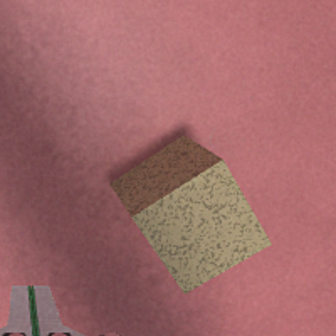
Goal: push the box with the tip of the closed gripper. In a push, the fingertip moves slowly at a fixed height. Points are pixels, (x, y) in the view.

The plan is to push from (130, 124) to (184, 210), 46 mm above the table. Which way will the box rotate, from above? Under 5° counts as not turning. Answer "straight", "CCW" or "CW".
straight
